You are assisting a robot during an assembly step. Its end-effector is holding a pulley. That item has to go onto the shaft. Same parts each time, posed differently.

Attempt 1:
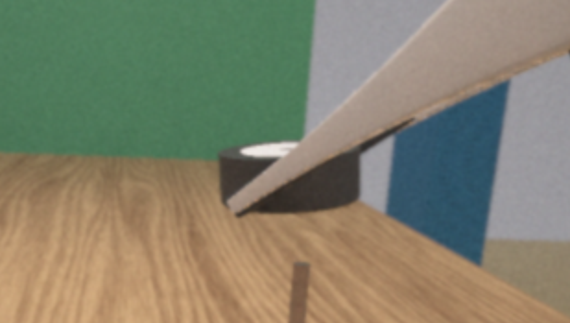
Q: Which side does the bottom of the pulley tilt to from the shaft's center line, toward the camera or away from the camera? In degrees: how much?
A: Away, 2 degrees
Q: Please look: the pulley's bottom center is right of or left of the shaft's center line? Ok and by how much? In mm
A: Left, 5.5 mm

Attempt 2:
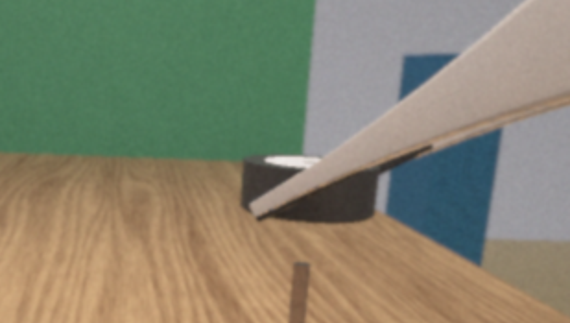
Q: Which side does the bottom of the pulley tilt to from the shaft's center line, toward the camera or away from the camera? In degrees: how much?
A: 0 degrees
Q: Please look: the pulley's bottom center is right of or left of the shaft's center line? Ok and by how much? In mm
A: 0.0 mm

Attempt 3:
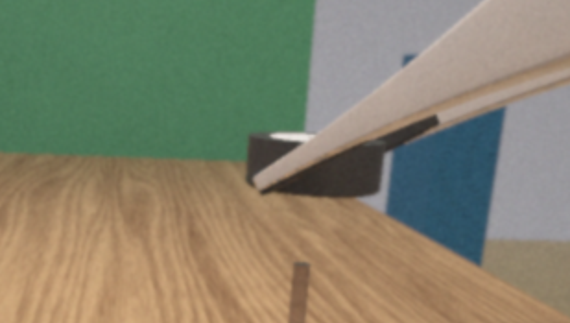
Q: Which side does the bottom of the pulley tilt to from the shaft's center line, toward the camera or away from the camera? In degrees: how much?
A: 0 degrees
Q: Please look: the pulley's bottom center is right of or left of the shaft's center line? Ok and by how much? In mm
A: Right, 1.1 mm

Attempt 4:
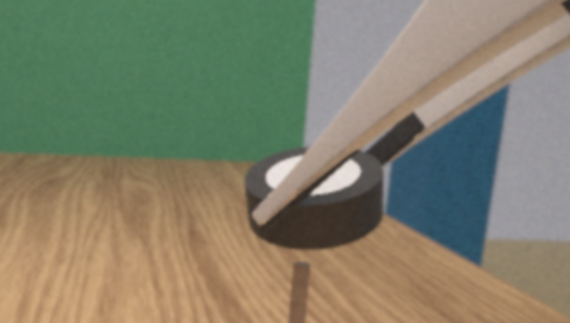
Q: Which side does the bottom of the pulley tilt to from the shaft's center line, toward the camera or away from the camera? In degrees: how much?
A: Away, 18 degrees
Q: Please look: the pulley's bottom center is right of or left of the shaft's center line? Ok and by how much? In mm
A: Right, 2.9 mm

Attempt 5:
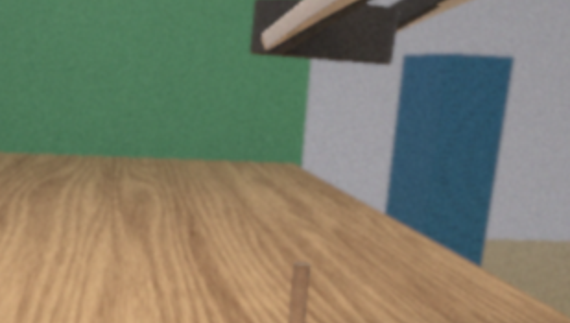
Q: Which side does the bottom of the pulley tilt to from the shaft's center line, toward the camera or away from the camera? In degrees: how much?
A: Away, 1 degree
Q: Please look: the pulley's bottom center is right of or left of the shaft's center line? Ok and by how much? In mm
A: Left, 0.1 mm

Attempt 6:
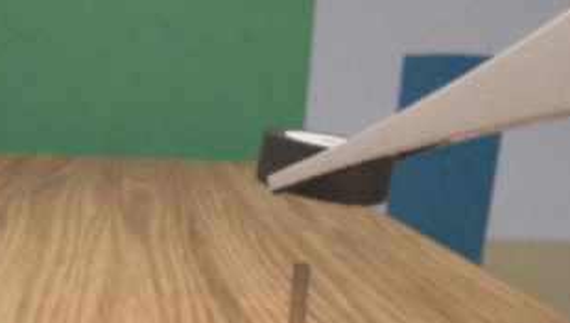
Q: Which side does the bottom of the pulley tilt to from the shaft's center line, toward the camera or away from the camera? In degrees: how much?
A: Away, 2 degrees
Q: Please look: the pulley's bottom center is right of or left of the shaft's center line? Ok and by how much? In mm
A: Right, 3.7 mm

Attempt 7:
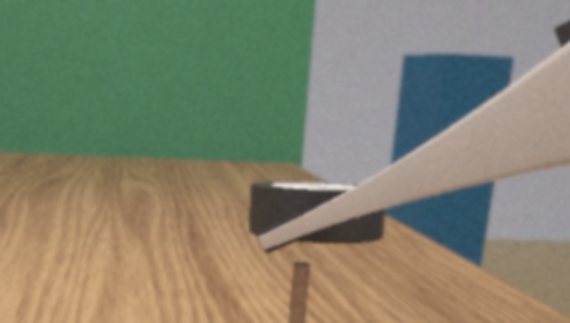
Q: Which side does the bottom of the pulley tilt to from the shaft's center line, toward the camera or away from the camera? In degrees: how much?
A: Toward, 5 degrees
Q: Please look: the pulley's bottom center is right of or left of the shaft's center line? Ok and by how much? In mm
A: Right, 3.4 mm

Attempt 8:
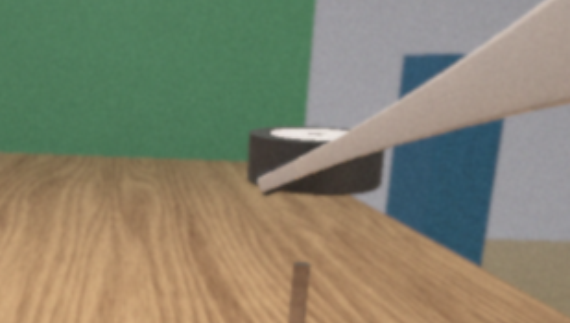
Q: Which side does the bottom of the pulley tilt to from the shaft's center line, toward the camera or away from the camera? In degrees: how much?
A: Away, 3 degrees
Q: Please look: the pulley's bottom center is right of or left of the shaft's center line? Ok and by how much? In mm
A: Right, 1.4 mm
